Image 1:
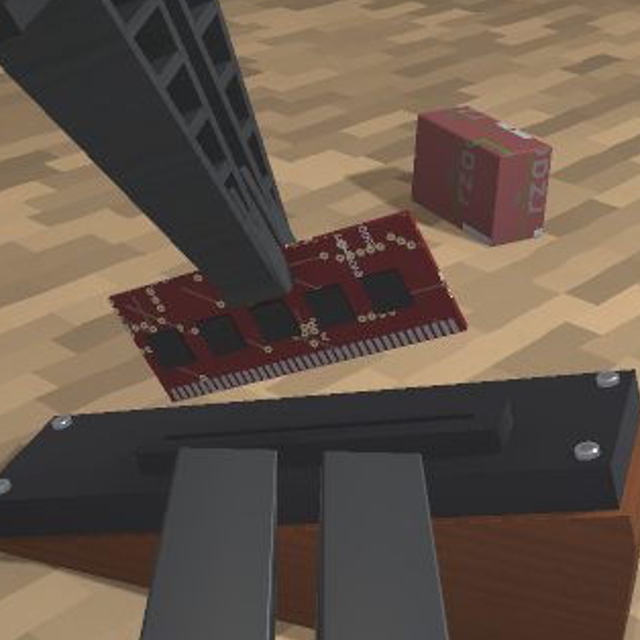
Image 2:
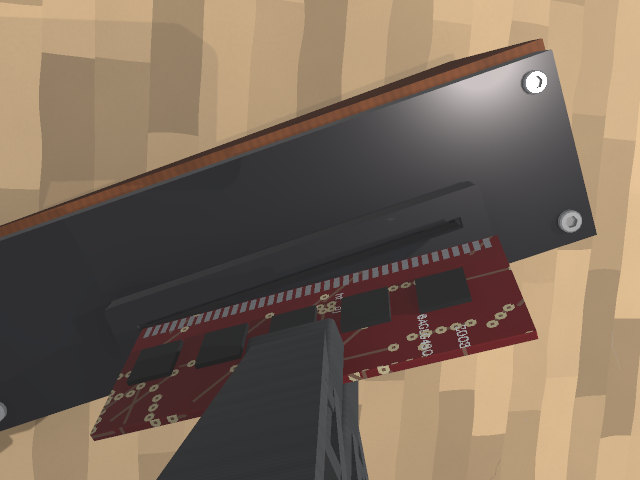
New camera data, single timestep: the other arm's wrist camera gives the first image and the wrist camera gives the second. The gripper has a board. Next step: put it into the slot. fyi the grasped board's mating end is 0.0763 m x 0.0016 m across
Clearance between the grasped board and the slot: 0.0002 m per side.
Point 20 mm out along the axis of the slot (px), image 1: (293, 348)
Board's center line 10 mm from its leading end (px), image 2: (307, 315)
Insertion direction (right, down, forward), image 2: [-0.02, -0.24, 0.97]
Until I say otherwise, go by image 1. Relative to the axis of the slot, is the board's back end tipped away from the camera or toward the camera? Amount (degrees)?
Toward, 7°
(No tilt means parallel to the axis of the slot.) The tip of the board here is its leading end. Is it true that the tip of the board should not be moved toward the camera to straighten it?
No
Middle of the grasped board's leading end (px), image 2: (310, 287)
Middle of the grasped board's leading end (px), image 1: (313, 366)
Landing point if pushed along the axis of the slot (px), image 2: (309, 267)
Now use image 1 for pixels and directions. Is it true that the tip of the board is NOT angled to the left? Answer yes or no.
yes
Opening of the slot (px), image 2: (298, 277)
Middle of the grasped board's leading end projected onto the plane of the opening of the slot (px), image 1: (328, 423)
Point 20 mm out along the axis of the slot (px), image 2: (297, 306)
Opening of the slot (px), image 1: (314, 426)
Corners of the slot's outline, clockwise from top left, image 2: (144, 324), (453, 220), (455, 228), (147, 331)
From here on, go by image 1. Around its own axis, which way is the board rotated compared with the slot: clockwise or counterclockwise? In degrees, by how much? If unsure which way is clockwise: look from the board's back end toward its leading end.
0°
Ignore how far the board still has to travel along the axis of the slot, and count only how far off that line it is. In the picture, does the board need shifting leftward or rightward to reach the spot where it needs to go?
It needs shifting leftward.
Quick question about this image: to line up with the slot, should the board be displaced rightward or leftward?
It should be displaced leftward.
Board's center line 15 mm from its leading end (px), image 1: (284, 315)
